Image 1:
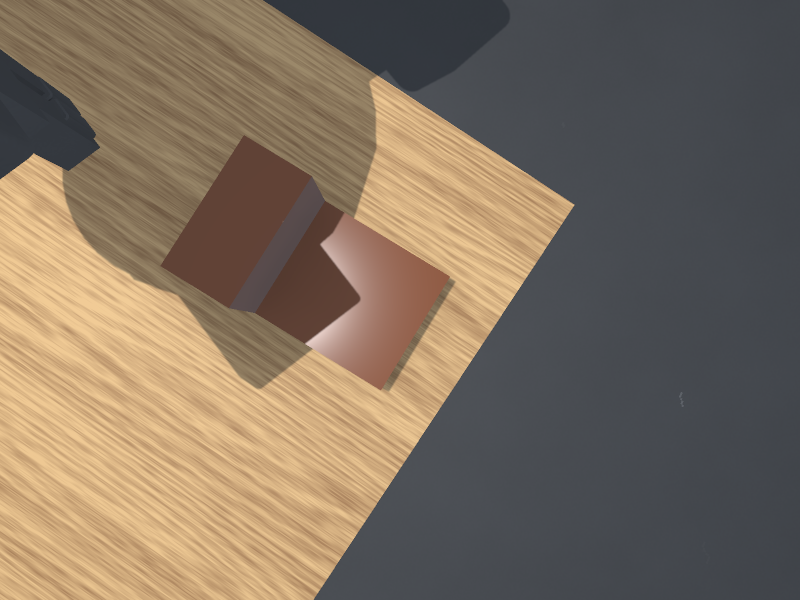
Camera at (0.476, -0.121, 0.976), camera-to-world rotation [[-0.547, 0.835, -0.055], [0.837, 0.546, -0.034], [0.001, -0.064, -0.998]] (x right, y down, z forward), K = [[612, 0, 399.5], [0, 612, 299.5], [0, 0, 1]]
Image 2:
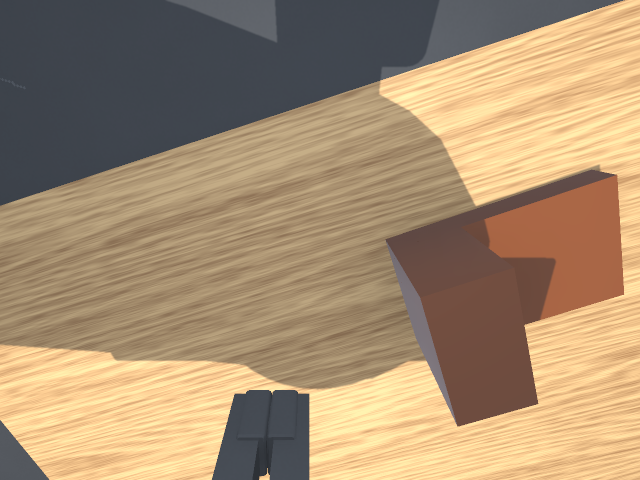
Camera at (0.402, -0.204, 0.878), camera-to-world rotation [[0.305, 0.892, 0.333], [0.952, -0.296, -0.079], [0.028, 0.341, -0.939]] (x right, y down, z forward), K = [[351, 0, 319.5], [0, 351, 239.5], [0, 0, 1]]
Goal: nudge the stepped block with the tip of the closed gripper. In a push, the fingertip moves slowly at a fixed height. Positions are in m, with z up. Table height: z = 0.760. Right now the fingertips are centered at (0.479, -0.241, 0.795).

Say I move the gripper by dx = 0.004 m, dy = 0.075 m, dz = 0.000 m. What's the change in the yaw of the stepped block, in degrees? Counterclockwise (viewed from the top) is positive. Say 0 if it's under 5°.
25

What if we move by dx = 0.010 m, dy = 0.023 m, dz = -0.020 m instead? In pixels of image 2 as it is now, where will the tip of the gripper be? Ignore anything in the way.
(347, 368)

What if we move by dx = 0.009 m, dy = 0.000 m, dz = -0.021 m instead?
(286, 379)

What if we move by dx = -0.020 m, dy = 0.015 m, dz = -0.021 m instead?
(300, 303)
